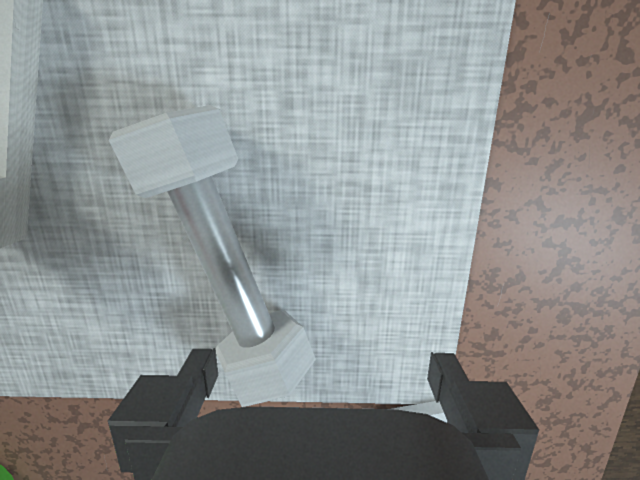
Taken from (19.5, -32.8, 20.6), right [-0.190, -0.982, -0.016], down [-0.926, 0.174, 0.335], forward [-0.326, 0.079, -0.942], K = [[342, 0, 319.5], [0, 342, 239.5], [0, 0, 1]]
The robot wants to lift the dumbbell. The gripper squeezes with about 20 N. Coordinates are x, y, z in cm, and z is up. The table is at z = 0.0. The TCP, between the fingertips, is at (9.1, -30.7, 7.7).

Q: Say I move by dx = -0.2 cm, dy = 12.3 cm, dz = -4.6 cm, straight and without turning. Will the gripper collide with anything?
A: Yes
